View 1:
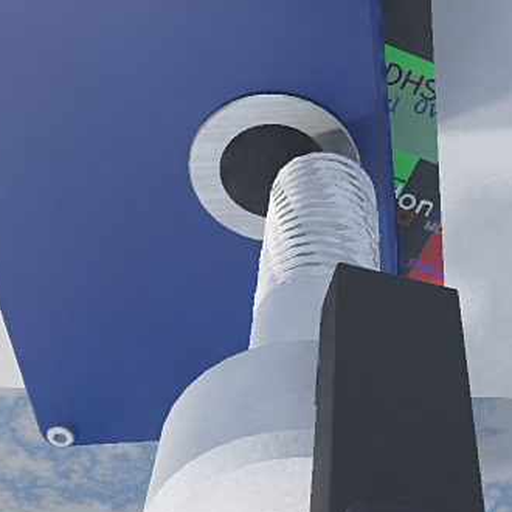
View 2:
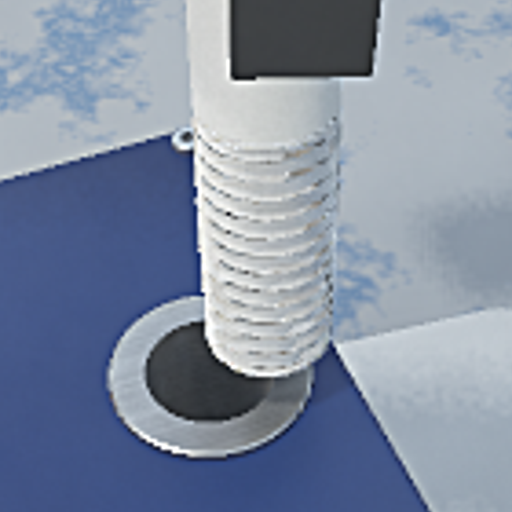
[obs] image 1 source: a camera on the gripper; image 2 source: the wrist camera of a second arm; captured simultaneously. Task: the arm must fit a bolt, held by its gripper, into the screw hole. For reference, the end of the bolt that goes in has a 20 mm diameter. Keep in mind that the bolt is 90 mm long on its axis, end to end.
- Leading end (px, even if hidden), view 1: [323, 198]
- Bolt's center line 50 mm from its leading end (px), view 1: [316, 360]
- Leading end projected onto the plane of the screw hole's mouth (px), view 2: [268, 361]
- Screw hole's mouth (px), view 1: [274, 172]
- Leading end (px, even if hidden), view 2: [268, 333]

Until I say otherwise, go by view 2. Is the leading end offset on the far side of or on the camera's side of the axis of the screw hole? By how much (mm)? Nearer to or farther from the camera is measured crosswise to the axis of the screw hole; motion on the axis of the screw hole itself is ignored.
Far side, 1 mm

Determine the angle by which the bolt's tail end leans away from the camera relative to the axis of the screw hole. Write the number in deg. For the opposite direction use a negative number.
4.8

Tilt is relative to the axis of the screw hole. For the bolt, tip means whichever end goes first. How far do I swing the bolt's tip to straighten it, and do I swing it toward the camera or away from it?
4.8°, away from the camera
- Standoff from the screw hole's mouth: 7 mm
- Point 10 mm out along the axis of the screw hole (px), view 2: [207, 329]
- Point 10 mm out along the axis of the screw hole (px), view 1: [270, 200]
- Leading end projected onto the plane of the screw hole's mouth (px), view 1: [324, 178]
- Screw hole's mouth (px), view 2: [209, 369]
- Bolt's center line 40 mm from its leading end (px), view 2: [267, 118]
